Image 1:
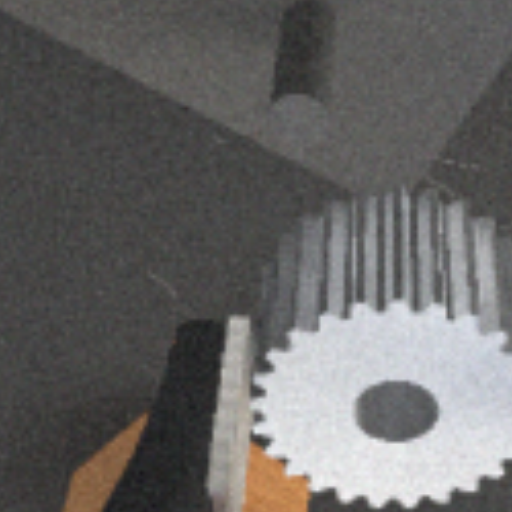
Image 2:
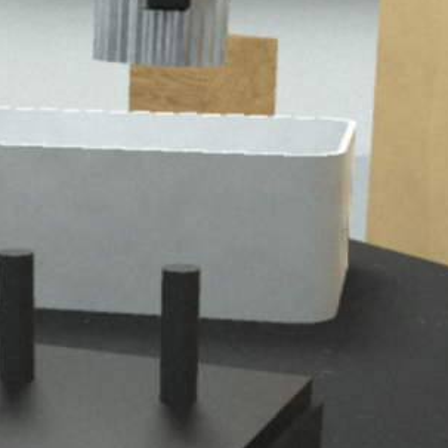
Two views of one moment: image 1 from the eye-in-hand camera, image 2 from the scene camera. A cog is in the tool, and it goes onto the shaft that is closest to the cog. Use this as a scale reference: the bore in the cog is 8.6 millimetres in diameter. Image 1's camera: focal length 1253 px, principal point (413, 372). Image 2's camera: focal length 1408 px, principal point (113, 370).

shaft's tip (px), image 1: (298, 121)
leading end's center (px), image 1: (394, 294)
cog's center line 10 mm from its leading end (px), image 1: (395, 356)
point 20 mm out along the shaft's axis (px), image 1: (289, 203)
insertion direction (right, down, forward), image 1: [-0.01, -0.66, 0.75]
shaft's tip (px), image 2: (181, 267)
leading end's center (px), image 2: (158, 61)
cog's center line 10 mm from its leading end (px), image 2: (161, 14)
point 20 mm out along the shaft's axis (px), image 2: (183, 175)
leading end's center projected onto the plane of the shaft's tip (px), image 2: (155, 255)
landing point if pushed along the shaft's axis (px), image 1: (394, 100)

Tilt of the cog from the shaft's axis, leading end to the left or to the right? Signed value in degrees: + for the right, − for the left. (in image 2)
-2

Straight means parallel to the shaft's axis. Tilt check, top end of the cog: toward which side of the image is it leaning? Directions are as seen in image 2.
Right

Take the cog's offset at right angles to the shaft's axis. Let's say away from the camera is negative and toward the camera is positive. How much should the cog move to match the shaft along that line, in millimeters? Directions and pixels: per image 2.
+12.1 mm

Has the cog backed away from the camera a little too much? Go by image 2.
Yes
